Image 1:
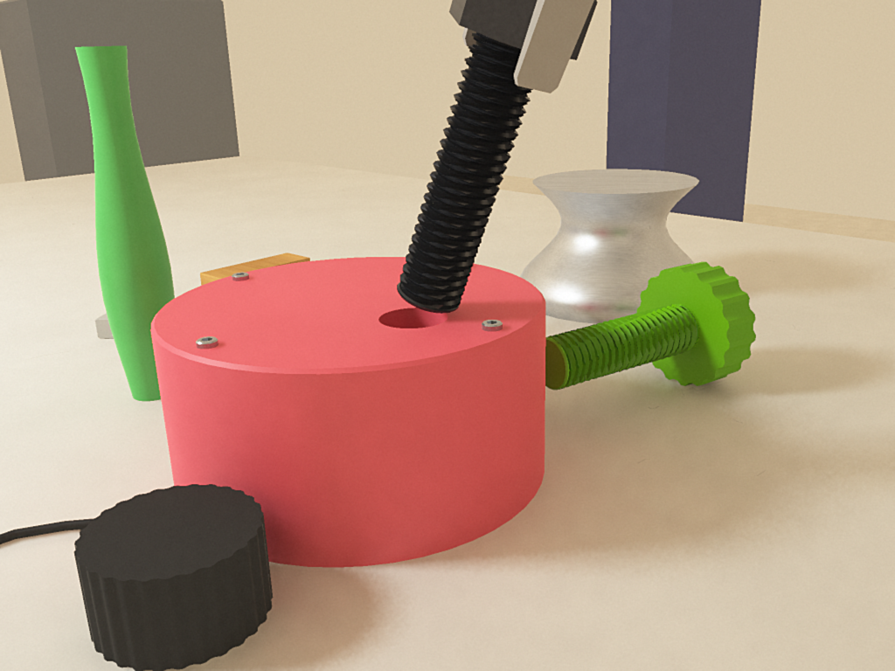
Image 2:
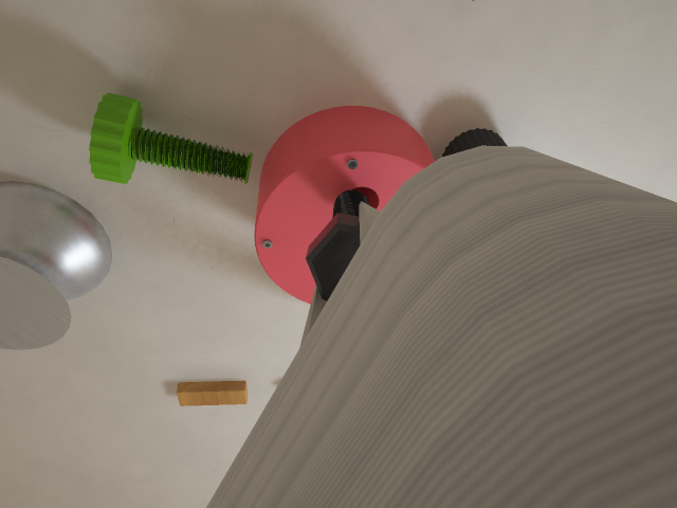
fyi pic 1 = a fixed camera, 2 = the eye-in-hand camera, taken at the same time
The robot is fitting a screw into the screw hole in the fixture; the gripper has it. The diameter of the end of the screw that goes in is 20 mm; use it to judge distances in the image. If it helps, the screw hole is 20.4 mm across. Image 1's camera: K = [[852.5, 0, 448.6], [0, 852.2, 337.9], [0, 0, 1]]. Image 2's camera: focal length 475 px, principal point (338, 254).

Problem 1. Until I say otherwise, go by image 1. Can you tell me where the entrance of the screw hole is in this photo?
(413, 317)
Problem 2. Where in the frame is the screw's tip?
(427, 297)
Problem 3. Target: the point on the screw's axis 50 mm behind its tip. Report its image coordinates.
(479, 136)
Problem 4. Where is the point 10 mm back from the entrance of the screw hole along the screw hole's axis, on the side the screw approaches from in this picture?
(411, 284)
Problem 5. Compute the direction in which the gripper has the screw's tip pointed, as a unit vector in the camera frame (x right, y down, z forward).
[-0.29, 0.84, 0.45]
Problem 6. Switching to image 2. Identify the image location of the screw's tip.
(351, 206)
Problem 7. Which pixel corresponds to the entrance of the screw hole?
(361, 202)
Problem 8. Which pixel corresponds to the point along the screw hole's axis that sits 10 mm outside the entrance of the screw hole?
(363, 212)
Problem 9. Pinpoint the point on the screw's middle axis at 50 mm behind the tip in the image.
(352, 233)
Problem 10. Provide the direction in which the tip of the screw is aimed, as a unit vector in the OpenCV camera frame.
[0.02, -0.34, 0.94]
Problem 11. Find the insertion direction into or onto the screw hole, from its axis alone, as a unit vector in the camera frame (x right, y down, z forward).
[-0.07, -0.64, 0.77]
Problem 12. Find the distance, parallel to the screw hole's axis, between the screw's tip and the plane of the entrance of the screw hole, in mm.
5 mm
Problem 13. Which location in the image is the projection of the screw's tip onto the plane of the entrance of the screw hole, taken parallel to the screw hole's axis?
(350, 201)
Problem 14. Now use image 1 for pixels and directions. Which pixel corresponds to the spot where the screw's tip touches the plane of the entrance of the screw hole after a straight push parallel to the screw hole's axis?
(428, 313)
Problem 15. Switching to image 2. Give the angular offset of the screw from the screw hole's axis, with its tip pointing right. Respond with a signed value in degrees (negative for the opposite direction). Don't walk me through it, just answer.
1
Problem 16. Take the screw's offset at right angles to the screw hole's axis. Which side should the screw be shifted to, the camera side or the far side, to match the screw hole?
The far side, 2 mm.
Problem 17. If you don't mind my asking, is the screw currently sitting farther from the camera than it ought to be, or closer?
closer
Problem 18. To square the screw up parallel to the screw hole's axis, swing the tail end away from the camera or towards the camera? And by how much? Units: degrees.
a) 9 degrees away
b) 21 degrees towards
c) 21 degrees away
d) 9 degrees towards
c
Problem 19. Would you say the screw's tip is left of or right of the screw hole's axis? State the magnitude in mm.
Left, 6 mm
